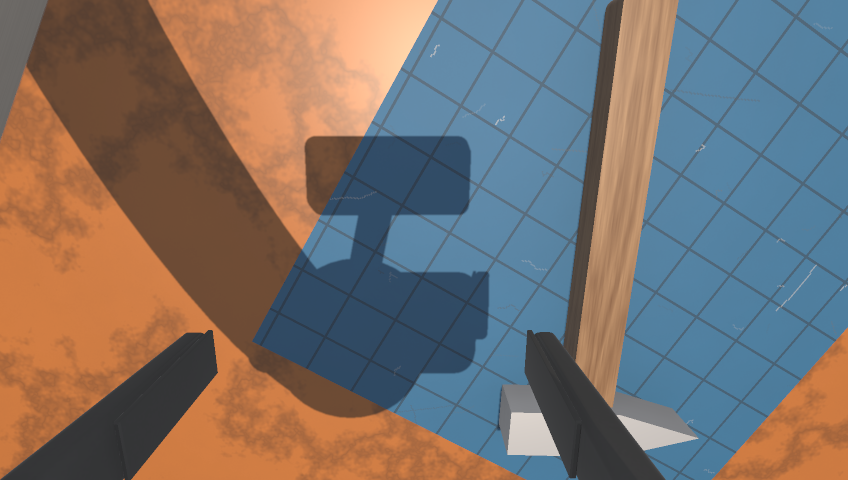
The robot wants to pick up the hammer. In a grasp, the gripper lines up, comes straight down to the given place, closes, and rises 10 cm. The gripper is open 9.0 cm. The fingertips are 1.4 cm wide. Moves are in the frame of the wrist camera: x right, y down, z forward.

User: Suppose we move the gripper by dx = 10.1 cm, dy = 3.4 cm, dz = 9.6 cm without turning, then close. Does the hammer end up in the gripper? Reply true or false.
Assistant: true

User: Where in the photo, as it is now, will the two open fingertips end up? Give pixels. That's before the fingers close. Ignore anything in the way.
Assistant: [503, 370] and [680, 370]

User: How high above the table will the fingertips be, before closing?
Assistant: 1.0 cm

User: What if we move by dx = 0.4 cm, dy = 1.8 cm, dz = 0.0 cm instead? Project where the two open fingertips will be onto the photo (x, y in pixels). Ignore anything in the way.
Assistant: [231, 414] and [540, 413]
